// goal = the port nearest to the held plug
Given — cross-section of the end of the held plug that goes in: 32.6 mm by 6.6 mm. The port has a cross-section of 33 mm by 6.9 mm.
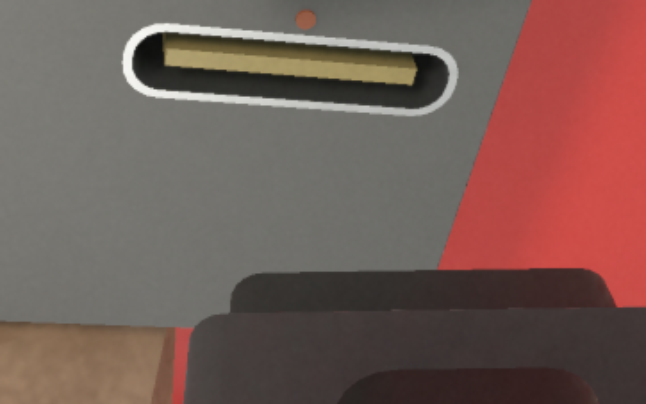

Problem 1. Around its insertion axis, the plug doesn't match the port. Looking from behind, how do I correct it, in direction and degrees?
Clockwise by 10°
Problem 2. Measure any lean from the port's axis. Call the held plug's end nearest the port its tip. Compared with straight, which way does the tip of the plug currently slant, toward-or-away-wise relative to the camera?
Away from the camera
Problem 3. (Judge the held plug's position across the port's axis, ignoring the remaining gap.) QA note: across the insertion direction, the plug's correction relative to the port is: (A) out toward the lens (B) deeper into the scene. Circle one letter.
A
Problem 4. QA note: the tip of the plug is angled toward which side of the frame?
Right
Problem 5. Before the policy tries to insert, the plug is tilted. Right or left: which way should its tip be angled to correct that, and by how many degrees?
Left, 3 degrees
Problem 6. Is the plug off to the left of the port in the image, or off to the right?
It's off to the right.
